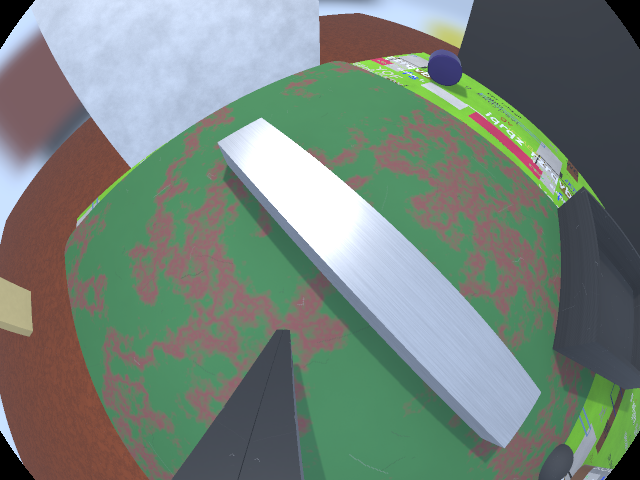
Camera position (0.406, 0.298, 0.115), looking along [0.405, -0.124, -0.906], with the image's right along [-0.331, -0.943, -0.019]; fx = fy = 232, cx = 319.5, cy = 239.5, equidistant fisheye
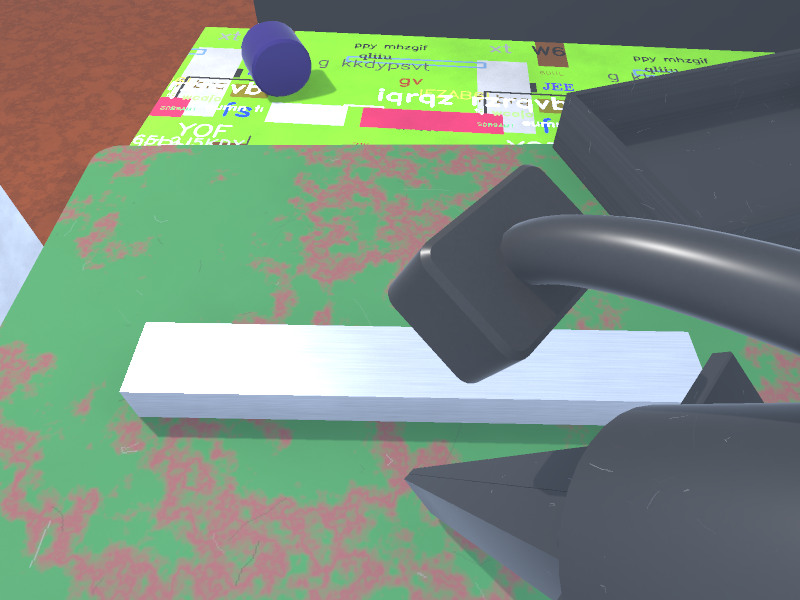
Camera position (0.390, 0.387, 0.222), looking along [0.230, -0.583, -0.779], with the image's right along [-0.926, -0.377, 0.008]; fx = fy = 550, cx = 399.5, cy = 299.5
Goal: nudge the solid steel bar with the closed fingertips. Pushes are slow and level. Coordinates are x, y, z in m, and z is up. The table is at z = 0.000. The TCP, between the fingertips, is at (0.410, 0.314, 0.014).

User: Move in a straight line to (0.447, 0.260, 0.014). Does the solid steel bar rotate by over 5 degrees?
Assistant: Yes

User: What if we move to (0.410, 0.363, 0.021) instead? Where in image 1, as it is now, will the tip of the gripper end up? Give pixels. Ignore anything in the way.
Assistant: (181, 367)

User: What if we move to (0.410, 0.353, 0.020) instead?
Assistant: (199, 364)
